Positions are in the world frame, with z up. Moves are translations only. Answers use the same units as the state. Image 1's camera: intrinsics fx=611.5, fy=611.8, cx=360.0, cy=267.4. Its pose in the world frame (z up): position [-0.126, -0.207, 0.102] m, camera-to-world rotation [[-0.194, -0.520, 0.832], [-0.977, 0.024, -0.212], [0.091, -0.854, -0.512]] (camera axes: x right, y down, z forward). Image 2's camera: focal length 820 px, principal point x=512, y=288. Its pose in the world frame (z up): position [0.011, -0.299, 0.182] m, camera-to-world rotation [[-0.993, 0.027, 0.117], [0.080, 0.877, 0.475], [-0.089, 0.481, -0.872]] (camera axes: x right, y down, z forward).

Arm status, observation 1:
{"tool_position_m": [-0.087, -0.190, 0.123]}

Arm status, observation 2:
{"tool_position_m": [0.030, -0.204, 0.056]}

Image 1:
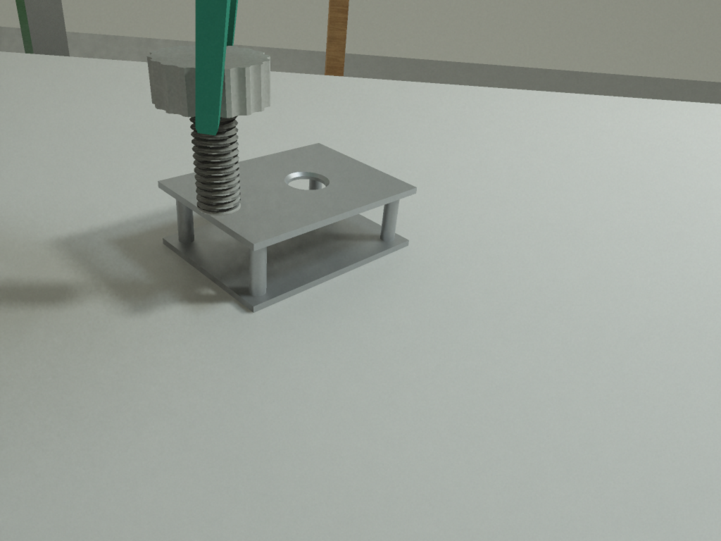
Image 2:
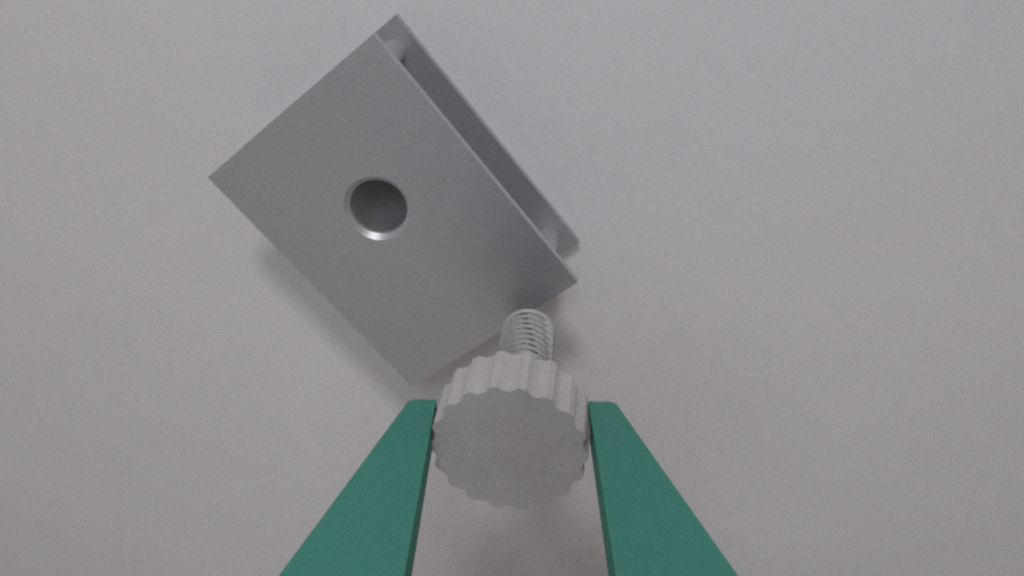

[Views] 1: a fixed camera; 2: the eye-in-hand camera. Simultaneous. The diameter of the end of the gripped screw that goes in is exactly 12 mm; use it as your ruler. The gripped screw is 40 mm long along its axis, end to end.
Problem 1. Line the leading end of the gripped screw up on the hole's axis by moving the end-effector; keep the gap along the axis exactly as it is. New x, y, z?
[0.061, -0.232, 0.056]
